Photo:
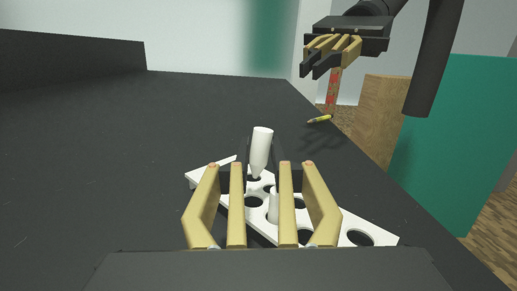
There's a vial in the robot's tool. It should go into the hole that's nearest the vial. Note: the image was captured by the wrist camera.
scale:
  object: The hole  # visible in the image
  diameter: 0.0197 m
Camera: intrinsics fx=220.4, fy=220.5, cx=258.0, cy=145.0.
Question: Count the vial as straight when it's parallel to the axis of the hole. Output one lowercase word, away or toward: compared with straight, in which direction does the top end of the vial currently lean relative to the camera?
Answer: away
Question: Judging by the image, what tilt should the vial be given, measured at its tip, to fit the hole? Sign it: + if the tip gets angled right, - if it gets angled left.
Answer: 5.9°
